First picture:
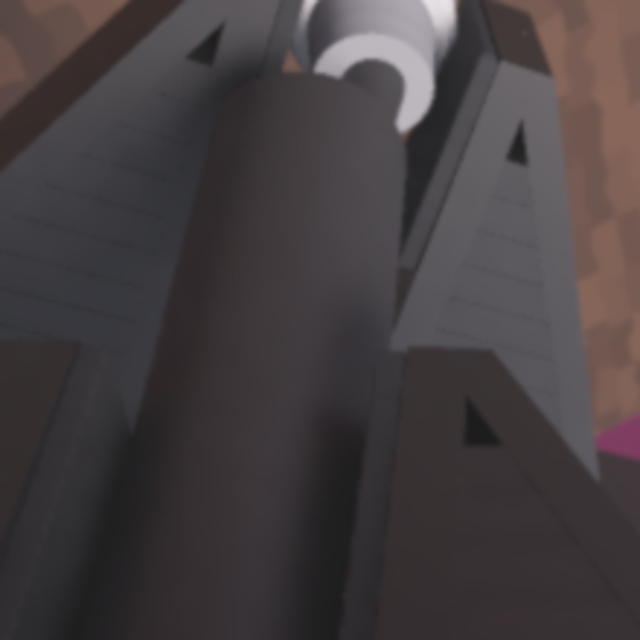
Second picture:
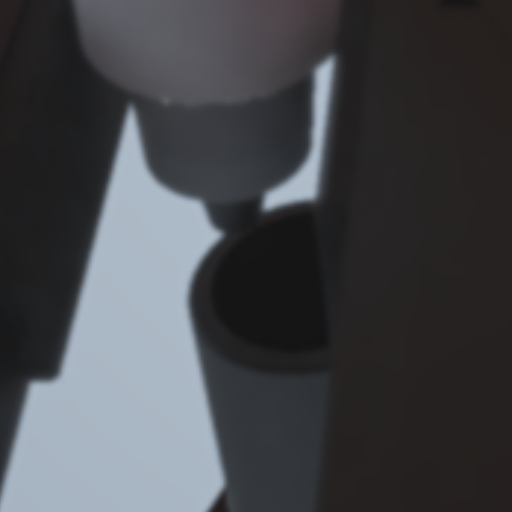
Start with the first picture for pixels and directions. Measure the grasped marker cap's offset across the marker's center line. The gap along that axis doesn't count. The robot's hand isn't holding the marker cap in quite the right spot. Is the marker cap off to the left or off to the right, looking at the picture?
It's off to the left.
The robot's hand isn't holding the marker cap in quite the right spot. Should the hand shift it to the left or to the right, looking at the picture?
It should shift it to the right.
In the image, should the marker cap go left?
No
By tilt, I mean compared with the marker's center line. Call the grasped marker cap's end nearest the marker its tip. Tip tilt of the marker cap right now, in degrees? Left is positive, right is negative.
-5°
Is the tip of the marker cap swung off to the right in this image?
Yes.
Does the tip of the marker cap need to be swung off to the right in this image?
No.
